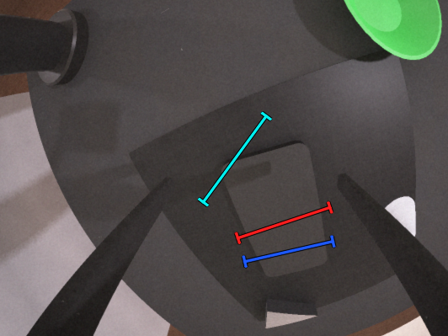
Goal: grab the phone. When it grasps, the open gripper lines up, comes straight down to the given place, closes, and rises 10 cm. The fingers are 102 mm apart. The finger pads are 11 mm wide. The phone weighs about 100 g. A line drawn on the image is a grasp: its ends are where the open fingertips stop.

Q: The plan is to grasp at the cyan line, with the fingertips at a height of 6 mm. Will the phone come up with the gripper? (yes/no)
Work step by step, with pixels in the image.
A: Open fingertips: [203, 202] and [266, 116]
Way in: clear.
The fingers overlap it by 4 mm from their tips.
They meet a corner or a slope.
That's too steep for friction to hold.
Answer: no
